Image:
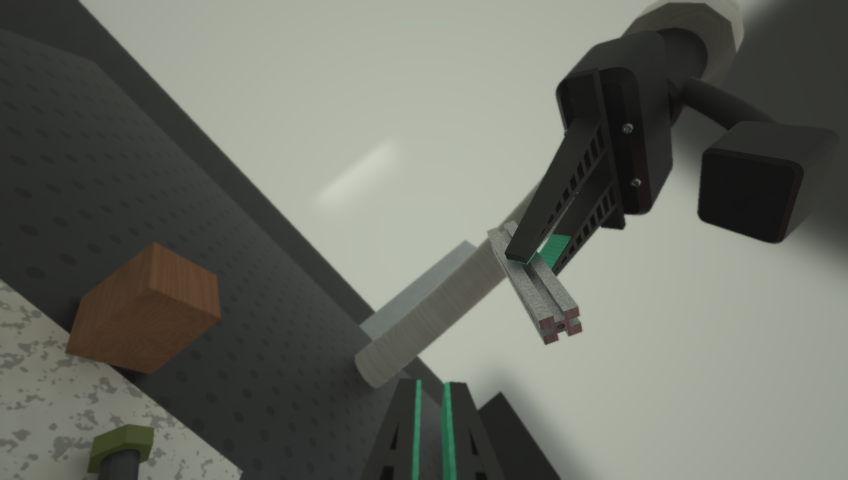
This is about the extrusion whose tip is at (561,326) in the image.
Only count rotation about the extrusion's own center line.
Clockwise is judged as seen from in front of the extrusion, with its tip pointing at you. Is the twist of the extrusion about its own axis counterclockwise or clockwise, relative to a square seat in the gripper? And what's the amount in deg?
5.9° clockwise
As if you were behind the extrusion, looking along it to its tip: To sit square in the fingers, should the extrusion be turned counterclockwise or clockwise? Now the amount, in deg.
5.9° clockwise
